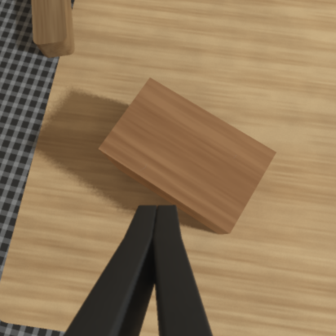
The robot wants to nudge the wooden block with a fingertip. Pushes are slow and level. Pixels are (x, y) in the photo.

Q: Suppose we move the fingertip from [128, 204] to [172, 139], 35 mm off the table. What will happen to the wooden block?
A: It slides, and turns clockwise by about 35° (seen from above).
